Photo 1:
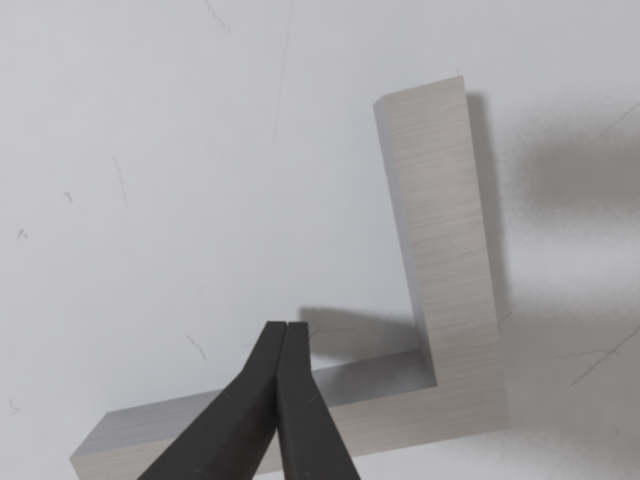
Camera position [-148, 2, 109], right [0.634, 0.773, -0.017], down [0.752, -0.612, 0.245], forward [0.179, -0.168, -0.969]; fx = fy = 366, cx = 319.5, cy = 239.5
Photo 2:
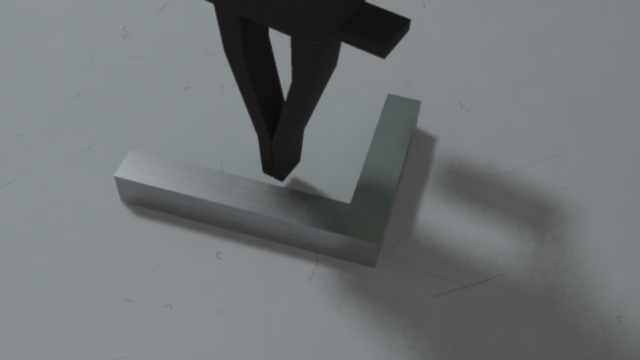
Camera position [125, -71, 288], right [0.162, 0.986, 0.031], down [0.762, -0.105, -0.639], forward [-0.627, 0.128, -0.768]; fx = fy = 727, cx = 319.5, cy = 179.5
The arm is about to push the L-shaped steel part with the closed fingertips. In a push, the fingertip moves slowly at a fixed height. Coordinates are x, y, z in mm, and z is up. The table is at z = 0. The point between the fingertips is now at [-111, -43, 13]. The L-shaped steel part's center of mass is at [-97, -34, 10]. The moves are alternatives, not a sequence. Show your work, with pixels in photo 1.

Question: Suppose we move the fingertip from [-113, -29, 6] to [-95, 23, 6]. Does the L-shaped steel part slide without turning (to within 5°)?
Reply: Center of mass: [339, 357]
Path: [320, 303] to [497, 243]
Looking along the push, its line passes 17 mm left of the center of mass.
Pushing on the left turns it clockwise.
Answer: No

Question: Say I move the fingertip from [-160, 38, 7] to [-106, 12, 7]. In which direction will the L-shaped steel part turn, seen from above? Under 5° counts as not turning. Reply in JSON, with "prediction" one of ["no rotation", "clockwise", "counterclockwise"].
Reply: Center of mass: [339, 357]
Path: [407, 13] to [444, 240]
Looking along the push, its line passes 38 mm left of the center of mass.
Pushing on the left turns it clockwise.
Answer: {"prediction": "clockwise"}

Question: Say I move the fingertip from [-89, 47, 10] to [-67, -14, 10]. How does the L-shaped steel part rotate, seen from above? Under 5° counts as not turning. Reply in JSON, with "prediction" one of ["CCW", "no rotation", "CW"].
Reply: Center of mass: [339, 357]
Path: [594, 210] to [451, 388]
Looking along the push, its line passes 35 mm left of the center of mass.
Pushing on the left turns it clockwise.
Answer: {"prediction": "CW"}

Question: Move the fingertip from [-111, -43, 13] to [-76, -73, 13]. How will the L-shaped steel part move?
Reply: Center of mass: [339, 357]
Path: [287, 347] to [287, 473]
Looking along the push, its line passes 16 mm right of the center of mass.
Pushing on the right turns it counterclockwise.
Answer: It slides, and turns counterclockwise by about 10° (seen from above).

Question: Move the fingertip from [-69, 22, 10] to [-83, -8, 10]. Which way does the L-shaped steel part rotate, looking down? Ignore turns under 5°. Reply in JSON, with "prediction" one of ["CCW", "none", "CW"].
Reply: Center of mass: [339, 357]
Path: [551, 315] to [438, 339]
Looking along the push, its line passes 1 mm left of the center of mass.
That leaves almost no lever to turn it.
Answer: {"prediction": "none"}

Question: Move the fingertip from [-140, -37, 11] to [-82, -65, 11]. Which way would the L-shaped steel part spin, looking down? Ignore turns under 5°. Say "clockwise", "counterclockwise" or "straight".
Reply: Center of mass: [339, 357]
Path: [237, 261] to [294, 444]
Looking along the push, its line passes 21 mm right of the center of mass.
Pushing on the right turns it counterclockwise.
Answer: counterclockwise

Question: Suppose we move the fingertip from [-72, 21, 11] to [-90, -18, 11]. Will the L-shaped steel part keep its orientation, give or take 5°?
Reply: Center of mass: [339, 357]
Path: [544, 312] to [397, 343]
Looking along the push, its line passes 1 mm right of the center of mass.
That leaves almost no lever to turn it.
Answer: Yes

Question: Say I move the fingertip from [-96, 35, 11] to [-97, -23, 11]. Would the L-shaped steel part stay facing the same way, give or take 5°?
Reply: Center of mass: [339, 357]
Path: [543, 217] to [368, 337]
The line of the push goes through the center of mass.
That leaves almost no lever to turn it.
Answer: Yes.
